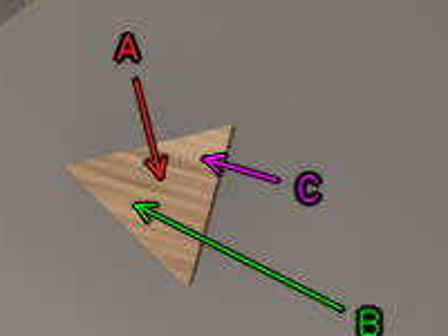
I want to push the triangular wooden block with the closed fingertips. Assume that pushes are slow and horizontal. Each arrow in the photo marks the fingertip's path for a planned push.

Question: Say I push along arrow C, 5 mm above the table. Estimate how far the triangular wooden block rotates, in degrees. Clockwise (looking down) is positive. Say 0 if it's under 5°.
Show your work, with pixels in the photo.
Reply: The push goes from (277, 180) to (205, 159).
In the photo, it goes mostly left.
The center of mass is at (166, 193).
The push's line passes above the center of mass.
Pushing left, above the center of mass, turns it counterclockwise.
Answer: -19
